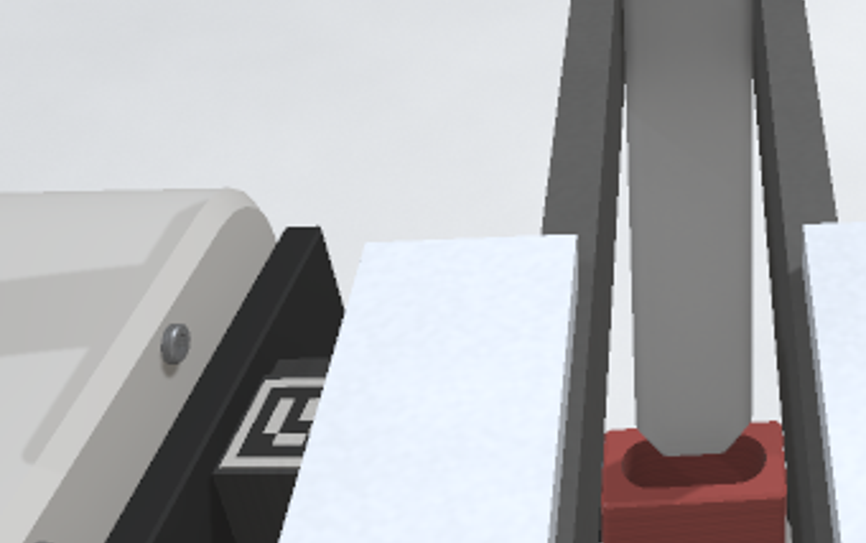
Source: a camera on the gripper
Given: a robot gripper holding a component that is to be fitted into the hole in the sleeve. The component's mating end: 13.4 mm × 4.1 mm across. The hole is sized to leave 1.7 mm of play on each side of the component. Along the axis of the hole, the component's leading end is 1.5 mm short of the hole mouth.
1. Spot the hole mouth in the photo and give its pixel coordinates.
(694, 460)

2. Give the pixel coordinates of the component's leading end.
(694, 447)

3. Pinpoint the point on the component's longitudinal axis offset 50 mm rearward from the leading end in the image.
(689, 72)

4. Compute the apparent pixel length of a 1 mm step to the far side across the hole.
6.6

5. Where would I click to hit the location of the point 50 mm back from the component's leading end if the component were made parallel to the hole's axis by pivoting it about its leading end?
(690, 91)

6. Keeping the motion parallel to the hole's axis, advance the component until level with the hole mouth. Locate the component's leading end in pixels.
(694, 456)

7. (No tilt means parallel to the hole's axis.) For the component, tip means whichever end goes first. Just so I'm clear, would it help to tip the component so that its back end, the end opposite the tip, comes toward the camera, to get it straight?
Yes

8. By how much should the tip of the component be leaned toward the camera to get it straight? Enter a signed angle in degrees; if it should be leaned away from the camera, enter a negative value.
-4°

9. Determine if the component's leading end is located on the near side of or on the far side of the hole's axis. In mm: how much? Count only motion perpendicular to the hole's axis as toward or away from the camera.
far side, 0.6 mm

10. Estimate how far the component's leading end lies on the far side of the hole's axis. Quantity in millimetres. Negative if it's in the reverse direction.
0.6
